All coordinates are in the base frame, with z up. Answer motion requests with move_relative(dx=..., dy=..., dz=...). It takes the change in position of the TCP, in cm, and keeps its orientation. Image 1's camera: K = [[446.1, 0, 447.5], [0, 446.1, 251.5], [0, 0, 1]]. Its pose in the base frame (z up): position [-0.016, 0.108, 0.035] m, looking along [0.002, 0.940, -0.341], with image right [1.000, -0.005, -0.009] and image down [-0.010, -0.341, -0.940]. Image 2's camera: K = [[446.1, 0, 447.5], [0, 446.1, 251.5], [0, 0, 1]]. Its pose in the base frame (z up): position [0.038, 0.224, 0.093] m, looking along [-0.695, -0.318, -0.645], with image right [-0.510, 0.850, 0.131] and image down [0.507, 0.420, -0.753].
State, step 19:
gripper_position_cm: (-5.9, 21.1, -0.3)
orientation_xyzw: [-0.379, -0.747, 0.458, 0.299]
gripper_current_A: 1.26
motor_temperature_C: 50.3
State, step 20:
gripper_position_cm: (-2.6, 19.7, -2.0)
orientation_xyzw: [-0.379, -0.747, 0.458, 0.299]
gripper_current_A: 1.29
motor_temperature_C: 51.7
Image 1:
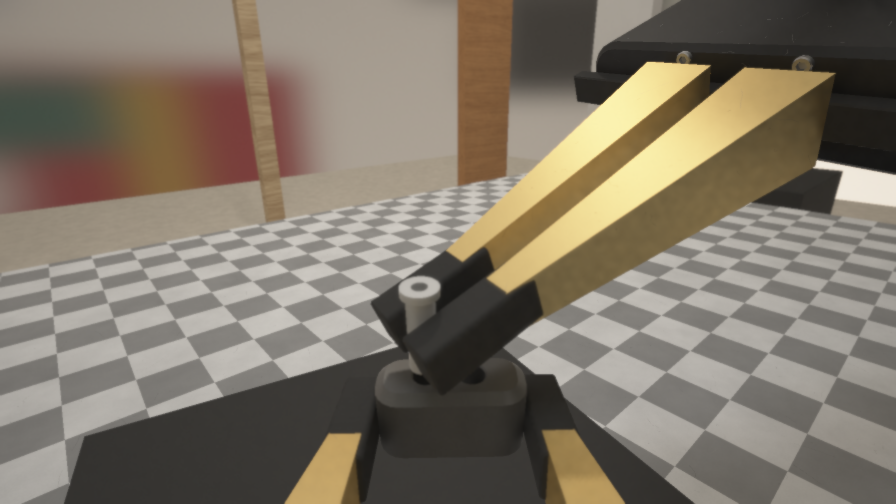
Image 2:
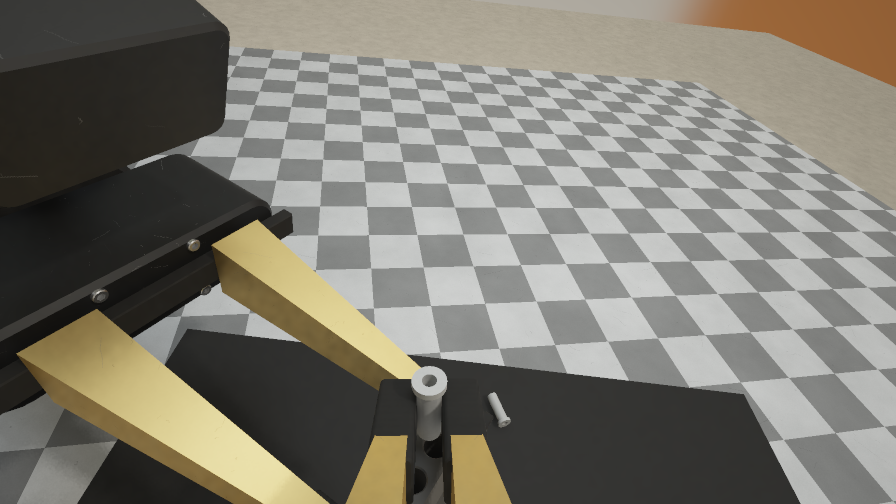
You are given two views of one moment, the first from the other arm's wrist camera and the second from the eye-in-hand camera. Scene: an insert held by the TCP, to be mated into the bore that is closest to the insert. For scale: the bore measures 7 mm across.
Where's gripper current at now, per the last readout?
1.29 A

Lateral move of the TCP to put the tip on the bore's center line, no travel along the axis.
move_relative(dx=0.0, dy=0.3, dz=0.0)
